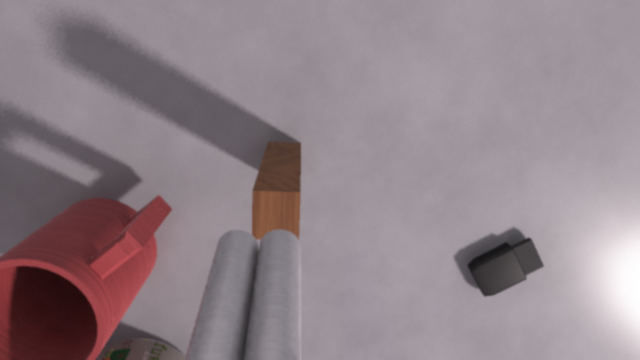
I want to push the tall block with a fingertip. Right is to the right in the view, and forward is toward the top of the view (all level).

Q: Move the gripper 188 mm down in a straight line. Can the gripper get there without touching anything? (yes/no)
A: no
